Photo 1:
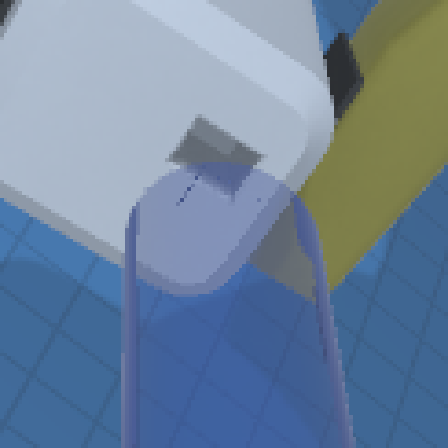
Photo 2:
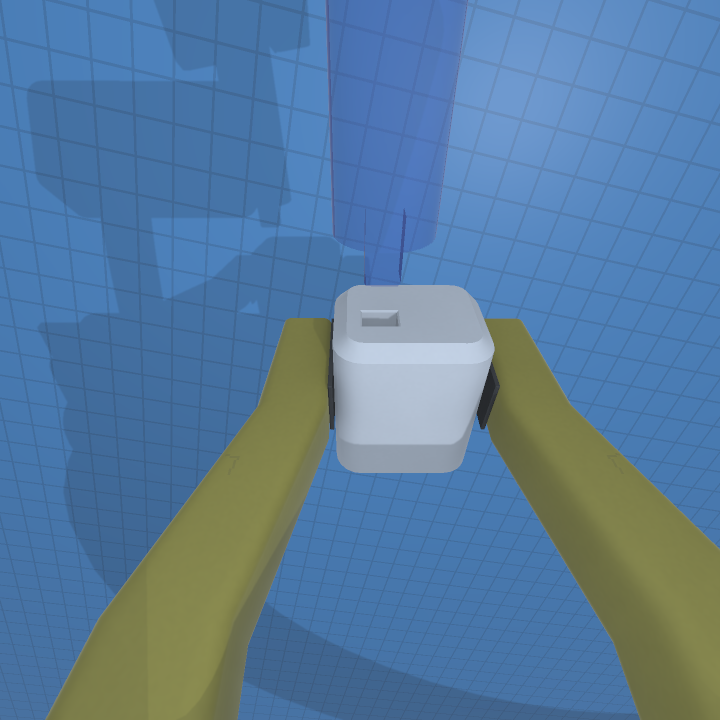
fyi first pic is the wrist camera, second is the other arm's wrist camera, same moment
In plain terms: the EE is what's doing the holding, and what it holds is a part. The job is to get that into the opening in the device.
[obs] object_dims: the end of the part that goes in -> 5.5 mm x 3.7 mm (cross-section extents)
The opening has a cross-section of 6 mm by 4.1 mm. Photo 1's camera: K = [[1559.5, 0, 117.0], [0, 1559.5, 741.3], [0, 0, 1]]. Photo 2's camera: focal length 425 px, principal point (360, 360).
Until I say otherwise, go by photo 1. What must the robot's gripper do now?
It's lined up and straight, so guide it straight in.
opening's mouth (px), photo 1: (215, 160)
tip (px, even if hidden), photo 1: (219, 201)
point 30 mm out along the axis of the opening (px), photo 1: (230, 363)
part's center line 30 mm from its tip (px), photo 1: (236, 425)
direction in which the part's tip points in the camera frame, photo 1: [0.01, -0.71, 0.71]
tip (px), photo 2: (381, 280)
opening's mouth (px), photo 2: (379, 318)
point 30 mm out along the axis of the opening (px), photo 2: (390, 113)
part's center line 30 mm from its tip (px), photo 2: (394, 39)
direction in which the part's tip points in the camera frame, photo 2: [-0.01, 0.75, 0.66]
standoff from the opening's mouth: 7 mm
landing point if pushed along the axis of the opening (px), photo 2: (379, 318)
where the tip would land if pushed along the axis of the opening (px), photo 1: (216, 160)
